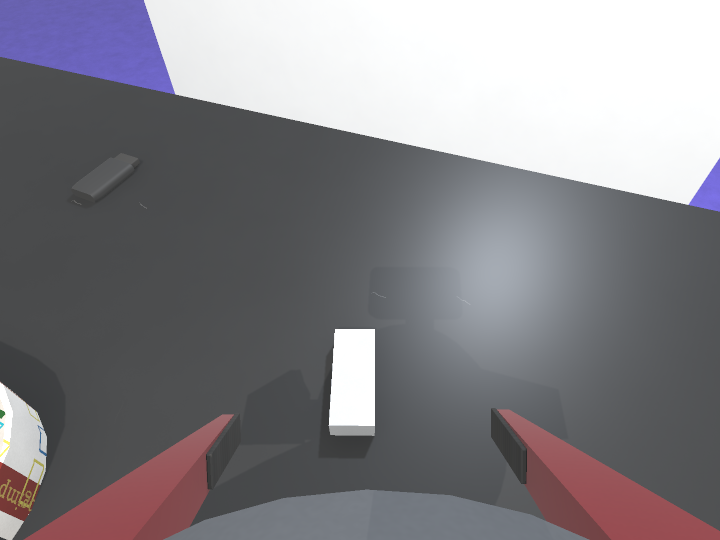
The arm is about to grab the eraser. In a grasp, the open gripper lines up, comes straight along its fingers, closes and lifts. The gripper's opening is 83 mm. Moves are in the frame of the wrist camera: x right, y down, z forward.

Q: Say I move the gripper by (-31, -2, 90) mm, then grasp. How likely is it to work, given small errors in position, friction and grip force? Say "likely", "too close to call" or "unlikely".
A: likely
